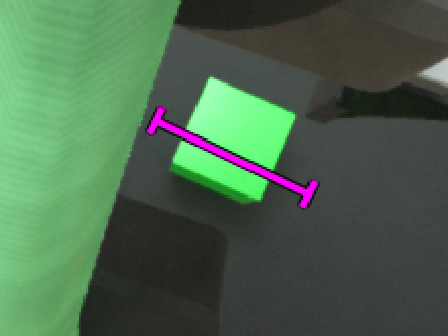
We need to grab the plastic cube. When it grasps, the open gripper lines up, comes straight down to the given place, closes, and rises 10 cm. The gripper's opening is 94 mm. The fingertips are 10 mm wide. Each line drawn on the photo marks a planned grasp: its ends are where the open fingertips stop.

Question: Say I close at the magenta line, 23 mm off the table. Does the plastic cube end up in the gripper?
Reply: Yes.
